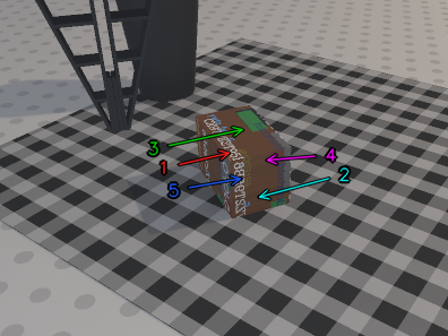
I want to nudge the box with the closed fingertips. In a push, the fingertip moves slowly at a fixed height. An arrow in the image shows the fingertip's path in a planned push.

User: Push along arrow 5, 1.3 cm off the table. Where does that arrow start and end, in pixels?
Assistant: From [188, 187] to [240, 178]

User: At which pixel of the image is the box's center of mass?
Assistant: [241, 158]

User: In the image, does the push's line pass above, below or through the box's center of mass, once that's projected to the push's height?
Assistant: Below it

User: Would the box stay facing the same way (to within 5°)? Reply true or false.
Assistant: false
